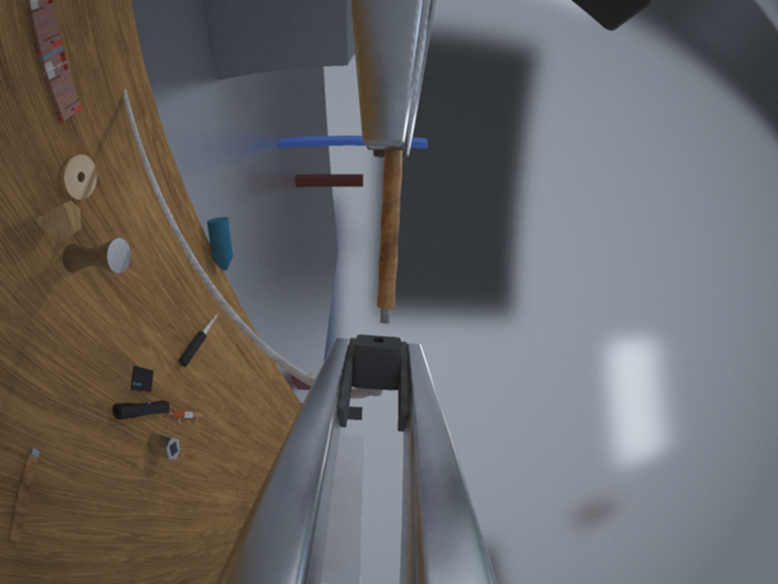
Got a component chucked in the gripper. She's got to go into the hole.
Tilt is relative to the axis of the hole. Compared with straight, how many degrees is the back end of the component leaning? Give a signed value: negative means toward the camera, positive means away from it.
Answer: -8°

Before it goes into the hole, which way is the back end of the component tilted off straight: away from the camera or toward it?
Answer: The back end is tilted 8° toward the camera.

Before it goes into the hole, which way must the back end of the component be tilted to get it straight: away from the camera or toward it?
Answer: The back end must be tilted 8° away from the camera.

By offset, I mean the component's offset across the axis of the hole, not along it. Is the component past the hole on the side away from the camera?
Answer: No

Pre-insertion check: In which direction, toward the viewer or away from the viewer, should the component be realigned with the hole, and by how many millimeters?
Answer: Away from the viewer, 4 mm

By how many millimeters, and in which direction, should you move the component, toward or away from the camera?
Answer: 4 mm away from the camera

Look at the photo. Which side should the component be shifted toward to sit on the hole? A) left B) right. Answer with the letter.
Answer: A

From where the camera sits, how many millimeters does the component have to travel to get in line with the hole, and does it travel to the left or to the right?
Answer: 2 mm, to the left
